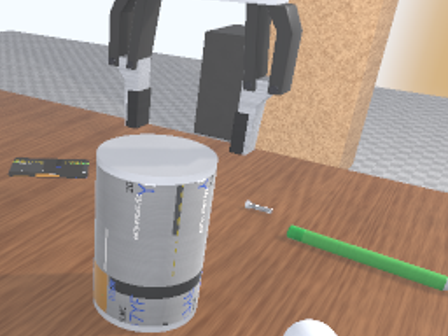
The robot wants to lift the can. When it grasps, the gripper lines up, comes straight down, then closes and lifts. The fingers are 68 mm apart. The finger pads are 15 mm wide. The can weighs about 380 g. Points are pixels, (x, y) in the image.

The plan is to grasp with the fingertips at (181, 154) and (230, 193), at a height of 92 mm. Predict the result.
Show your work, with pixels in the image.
Way in: clear.
The fingers overlap it by 18 mm from their tips.
They meet a corner or a slope.
That's too steep for friction to hold.
Answer: It slips out as the fingers close.
